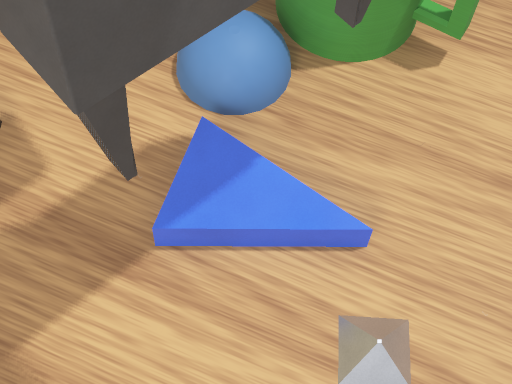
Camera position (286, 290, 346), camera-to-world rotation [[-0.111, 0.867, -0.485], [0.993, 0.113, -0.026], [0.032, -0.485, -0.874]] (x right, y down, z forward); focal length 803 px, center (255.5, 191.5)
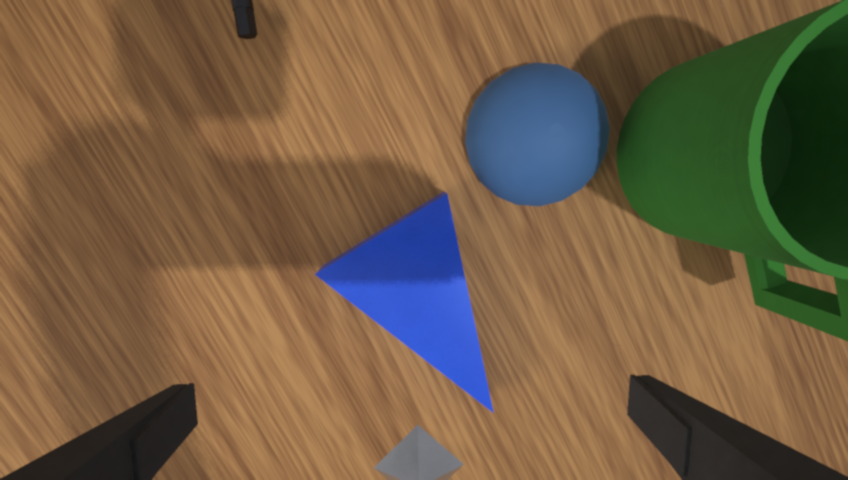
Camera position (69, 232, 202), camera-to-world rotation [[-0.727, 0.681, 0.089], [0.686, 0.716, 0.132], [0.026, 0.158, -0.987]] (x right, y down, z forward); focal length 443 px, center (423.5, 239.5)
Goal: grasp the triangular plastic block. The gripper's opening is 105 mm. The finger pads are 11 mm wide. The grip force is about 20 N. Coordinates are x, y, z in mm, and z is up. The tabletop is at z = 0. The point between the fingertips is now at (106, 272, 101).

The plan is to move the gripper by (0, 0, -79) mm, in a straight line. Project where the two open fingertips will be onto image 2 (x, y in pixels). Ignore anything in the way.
(287, 304) and (538, 300)

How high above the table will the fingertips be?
22 mm

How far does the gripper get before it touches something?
All the way
